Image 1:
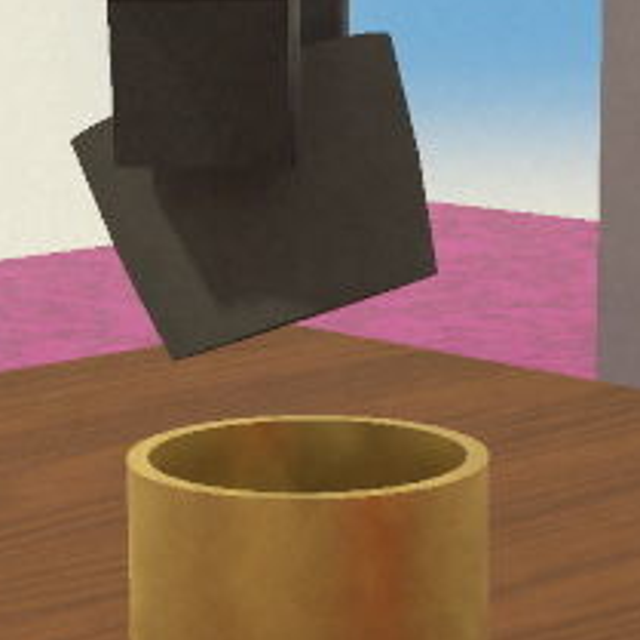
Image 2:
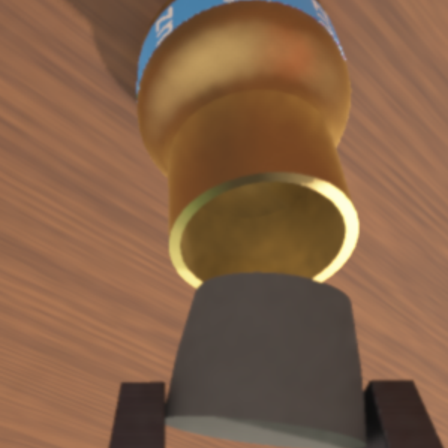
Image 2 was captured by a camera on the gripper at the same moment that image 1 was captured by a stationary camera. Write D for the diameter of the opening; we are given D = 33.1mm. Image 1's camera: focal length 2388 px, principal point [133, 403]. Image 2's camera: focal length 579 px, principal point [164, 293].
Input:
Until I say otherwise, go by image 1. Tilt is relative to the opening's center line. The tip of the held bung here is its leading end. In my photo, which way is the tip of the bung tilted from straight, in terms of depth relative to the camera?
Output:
Toward the camera

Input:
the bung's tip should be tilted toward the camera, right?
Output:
no

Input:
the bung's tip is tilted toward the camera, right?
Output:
yes

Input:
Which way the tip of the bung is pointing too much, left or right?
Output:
It points too much to the right.
